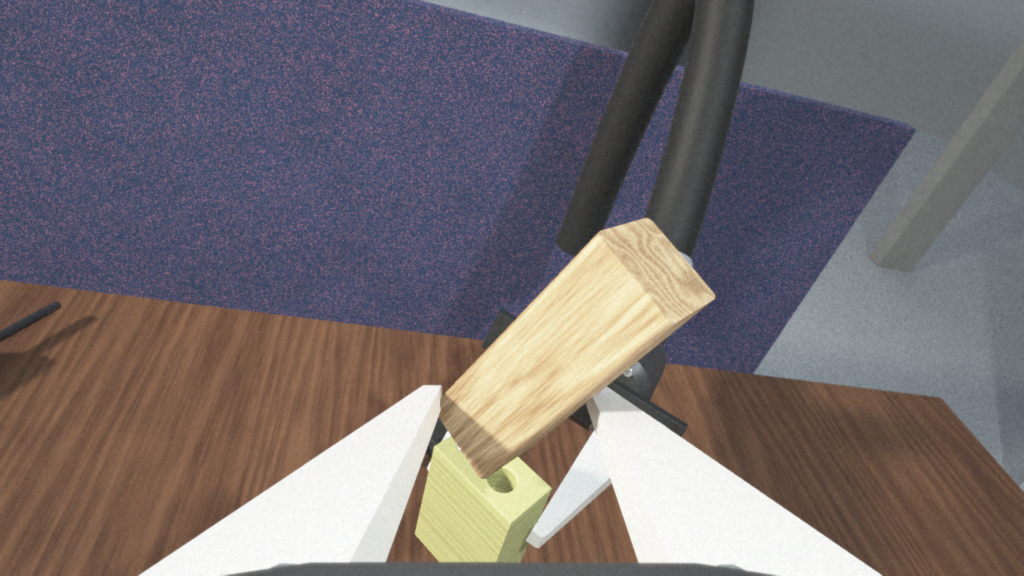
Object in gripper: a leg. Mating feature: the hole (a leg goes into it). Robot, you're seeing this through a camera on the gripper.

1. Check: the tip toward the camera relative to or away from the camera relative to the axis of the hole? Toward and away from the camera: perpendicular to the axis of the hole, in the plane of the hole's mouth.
toward
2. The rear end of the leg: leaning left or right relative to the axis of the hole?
right
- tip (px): (466, 443)
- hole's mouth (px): (502, 479)
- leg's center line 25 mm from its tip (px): (513, 400)
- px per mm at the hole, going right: 3.3
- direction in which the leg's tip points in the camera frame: [-0.53, 0.60, 0.60]
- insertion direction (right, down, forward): [-0.21, 0.78, 0.59]
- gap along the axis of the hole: 16.4 mm
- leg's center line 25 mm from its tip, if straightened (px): (482, 383)
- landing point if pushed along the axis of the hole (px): (457, 477)
